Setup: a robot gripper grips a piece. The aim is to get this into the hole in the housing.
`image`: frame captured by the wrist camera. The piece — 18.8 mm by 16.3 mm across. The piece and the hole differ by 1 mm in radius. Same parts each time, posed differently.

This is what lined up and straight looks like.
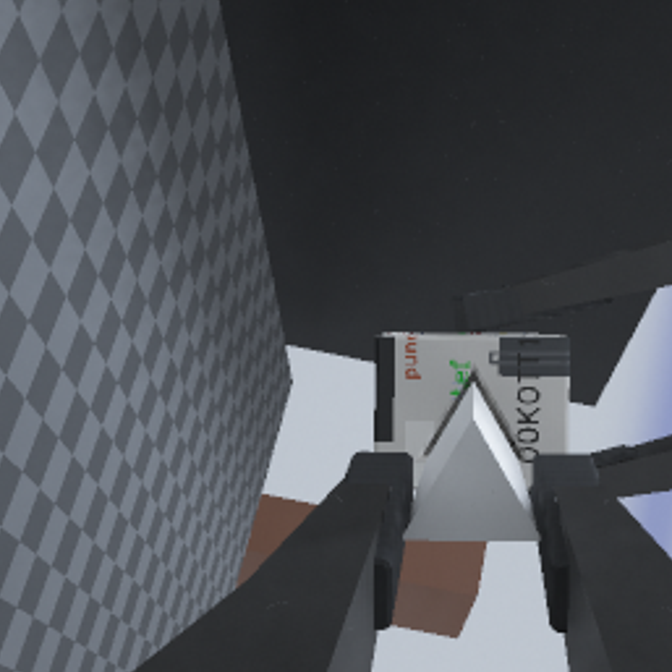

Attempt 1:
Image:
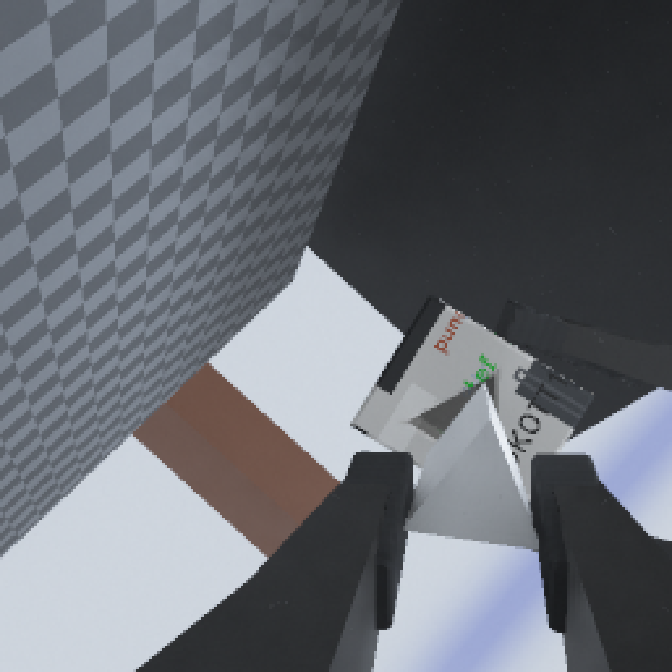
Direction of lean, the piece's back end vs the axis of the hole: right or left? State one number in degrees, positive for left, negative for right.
0.0
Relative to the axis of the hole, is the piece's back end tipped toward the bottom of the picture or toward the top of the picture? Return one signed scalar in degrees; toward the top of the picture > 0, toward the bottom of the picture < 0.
0.0
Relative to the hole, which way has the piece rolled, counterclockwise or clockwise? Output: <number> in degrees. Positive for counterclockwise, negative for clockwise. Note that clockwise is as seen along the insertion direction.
+23.2
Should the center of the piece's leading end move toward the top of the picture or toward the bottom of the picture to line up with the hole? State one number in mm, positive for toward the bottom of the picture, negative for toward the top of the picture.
-1
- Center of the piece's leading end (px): (476, 433)
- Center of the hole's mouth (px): (465, 423)
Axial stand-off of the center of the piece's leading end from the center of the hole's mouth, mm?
Unclear from nearly end-on: about 2 to 25 mm. A look from the side would settle it.

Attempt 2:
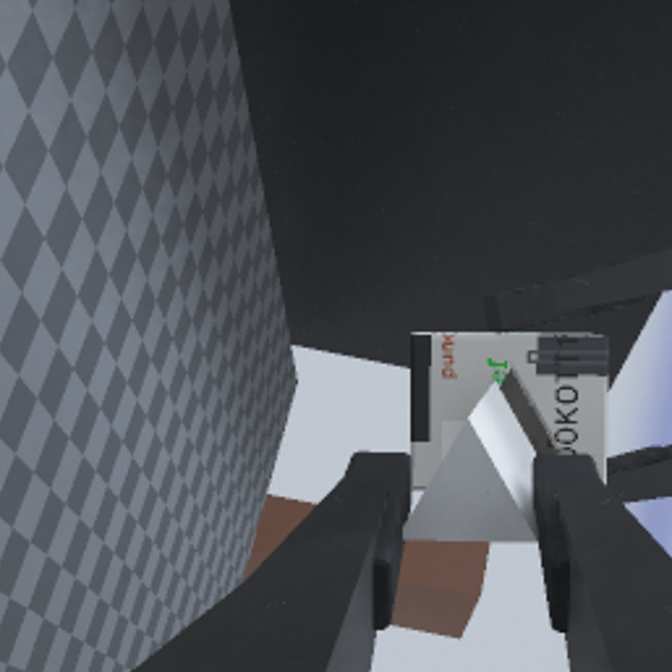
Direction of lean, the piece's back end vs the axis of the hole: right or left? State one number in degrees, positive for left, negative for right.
+3.8
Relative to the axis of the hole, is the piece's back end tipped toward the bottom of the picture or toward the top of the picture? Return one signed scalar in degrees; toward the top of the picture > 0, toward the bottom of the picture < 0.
-0.1
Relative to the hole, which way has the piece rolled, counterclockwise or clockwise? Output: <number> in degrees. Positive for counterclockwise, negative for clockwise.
0.0
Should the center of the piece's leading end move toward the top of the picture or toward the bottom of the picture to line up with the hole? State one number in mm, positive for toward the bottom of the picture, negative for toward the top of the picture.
0
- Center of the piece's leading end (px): (494, 433)
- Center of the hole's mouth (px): (510, 428)
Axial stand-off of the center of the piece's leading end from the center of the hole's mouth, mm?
Unclear from nearly end-on: about 0 to 20 mm. A look from the side would settle it.

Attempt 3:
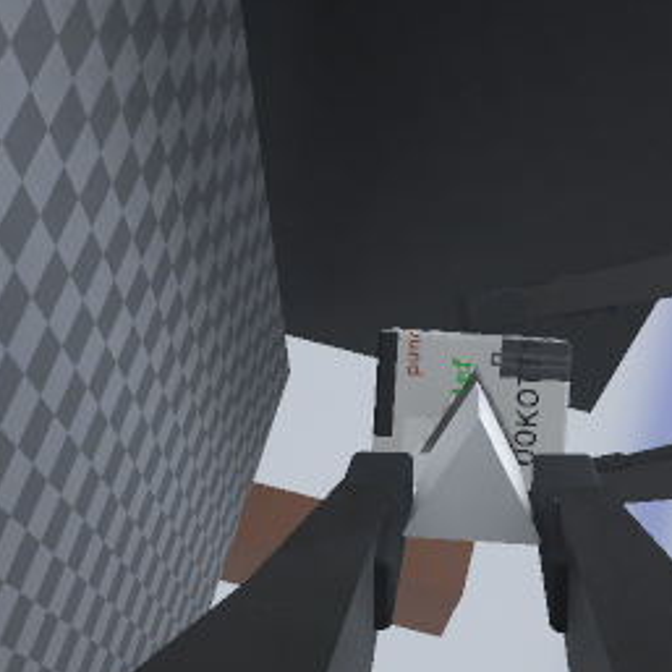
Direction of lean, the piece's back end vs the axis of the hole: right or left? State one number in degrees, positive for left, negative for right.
0.0
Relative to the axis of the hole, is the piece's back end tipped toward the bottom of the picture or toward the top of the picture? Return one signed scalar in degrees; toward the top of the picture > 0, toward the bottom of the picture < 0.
0.0
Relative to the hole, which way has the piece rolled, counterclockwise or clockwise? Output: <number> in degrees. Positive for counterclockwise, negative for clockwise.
0.0
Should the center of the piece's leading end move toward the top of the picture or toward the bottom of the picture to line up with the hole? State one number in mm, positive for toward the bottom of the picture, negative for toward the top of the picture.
0
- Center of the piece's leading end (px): (473, 433)
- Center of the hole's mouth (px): (471, 427)
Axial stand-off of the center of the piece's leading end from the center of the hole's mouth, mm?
Unclear from nearly end-on: about 2 to 25 mm. A look from the side would settle it.

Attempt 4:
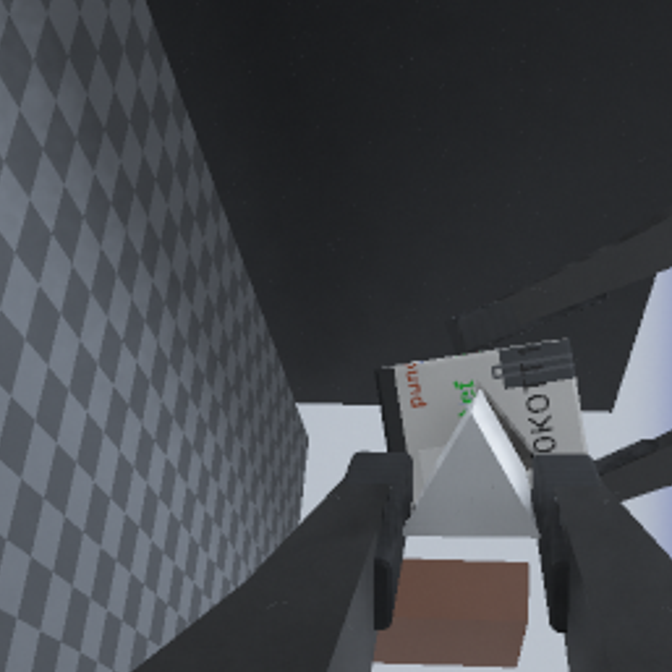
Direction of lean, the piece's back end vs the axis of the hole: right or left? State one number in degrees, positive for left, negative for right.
+0.9
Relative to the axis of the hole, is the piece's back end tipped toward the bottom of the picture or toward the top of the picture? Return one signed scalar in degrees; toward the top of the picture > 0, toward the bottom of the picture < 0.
-0.1
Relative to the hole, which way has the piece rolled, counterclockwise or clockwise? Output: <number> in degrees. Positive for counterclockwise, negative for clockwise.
-9.7
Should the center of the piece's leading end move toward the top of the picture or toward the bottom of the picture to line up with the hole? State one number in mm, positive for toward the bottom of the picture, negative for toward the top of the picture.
+2
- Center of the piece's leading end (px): (479, 440)
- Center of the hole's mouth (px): (487, 446)
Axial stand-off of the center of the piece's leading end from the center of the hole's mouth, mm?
Unclear from nearly end-on: about 0 to 19 mm. A look from the side would settle it.

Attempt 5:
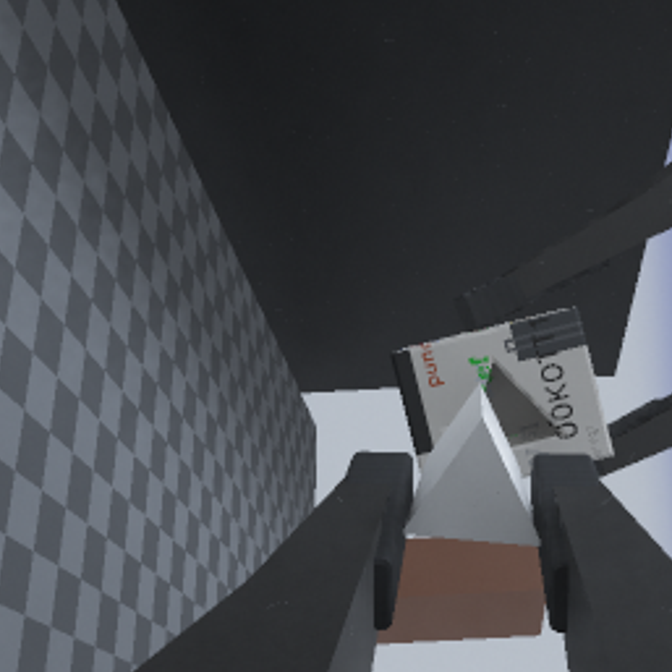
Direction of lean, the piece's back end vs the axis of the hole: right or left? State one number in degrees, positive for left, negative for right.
0.0
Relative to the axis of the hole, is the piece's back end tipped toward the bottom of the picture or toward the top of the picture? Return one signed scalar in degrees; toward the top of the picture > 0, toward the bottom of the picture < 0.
0.0
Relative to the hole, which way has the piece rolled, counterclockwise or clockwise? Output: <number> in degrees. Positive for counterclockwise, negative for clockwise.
-19.1
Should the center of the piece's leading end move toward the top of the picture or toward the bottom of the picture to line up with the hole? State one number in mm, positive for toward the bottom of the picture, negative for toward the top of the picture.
-2
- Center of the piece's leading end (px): (475, 434)
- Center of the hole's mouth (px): (506, 418)
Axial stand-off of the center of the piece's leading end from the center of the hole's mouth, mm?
Unclear from nearly end-on: about 2 to 26 mm. A look from the side would settle it.

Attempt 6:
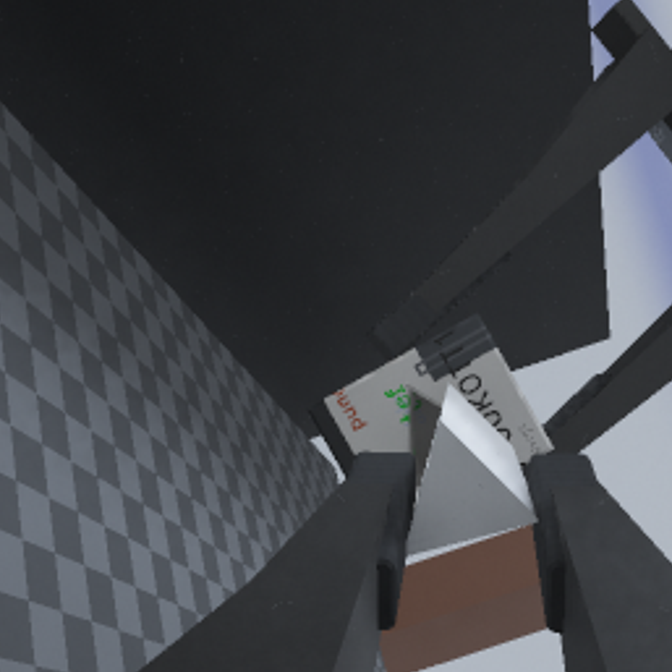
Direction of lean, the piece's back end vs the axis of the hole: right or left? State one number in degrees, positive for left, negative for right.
-0.6
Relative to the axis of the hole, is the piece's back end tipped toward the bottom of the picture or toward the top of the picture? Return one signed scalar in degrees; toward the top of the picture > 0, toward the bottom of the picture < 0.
0.0
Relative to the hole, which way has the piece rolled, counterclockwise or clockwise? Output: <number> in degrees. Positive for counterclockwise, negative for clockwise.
-14.8
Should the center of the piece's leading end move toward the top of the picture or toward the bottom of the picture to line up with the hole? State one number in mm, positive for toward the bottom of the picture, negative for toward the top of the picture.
+3
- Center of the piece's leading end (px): (462, 433)
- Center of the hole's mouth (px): (438, 441)
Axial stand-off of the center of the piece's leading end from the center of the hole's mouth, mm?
Unclear from nearly end-on: about 0 to 21 mm. A look from the side would settle it.

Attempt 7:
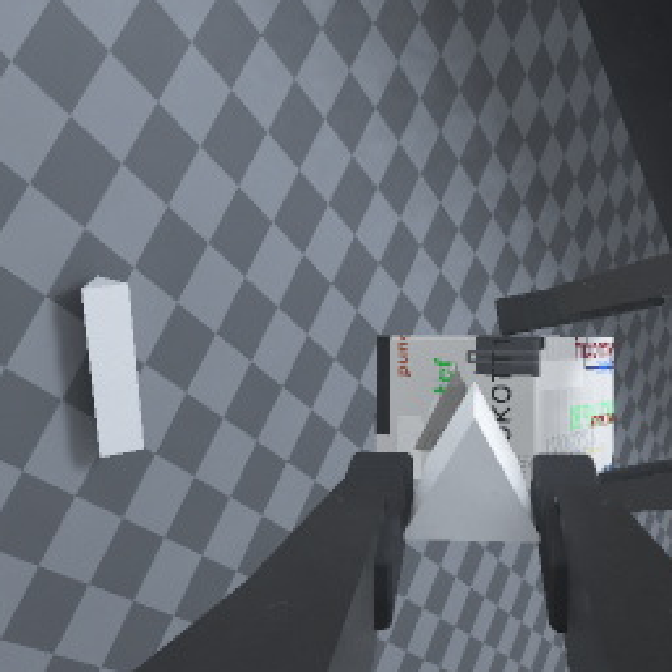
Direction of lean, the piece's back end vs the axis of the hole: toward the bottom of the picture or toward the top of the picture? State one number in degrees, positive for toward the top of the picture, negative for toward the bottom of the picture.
-6.0
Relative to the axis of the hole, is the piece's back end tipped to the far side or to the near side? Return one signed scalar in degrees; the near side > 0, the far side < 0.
+27.7
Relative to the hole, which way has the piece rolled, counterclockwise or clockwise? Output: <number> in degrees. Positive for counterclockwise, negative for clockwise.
-1.3
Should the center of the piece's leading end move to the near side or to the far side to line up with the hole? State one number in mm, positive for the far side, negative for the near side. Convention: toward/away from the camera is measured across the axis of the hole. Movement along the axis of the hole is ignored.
+12
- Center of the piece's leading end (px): (473, 433)
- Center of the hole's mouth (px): (453, 424)
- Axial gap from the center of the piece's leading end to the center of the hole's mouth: 14 mm
